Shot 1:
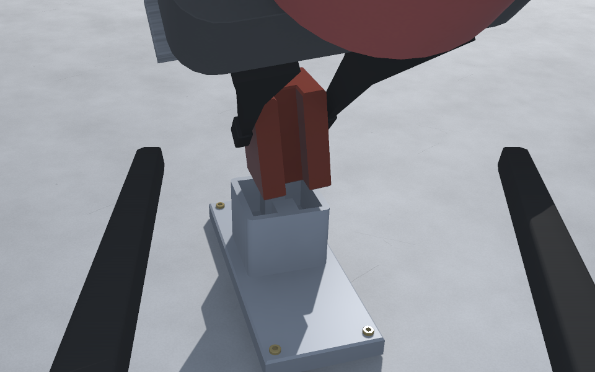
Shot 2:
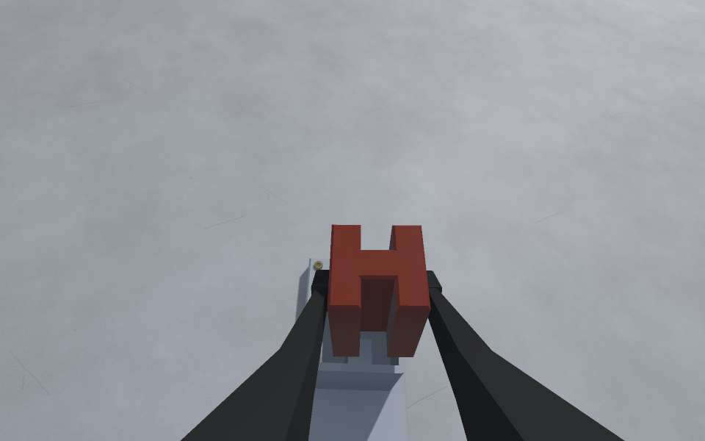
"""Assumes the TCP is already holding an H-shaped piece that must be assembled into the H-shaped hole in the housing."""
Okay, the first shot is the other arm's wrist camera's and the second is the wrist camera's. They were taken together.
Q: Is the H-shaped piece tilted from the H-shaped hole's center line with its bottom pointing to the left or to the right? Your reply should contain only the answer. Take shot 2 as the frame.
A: right
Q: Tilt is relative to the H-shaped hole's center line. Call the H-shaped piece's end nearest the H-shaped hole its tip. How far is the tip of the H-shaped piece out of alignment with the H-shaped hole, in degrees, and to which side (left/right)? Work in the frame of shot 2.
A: 6 degrees, right
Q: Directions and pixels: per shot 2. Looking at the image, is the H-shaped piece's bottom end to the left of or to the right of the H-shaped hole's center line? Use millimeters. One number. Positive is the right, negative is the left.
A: 4.3
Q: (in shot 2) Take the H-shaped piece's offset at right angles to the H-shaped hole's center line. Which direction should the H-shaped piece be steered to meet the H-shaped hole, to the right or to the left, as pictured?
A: It should be steered to the left.
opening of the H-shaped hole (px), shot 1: (278, 193)
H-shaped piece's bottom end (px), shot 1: (288, 177)
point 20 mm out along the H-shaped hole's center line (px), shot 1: (279, 156)
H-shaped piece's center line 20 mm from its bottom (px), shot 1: (284, 140)
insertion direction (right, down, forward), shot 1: [-0.03, 0.86, 0.50]
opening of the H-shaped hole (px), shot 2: (360, 325)
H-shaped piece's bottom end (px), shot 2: (372, 319)
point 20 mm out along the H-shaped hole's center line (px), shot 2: (365, 307)
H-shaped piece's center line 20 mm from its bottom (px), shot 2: (374, 299)
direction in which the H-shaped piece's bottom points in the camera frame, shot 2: [0.00, 0.60, 0.80]
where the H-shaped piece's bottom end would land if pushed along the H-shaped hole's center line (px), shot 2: (370, 326)
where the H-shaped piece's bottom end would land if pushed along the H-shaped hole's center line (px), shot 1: (287, 192)
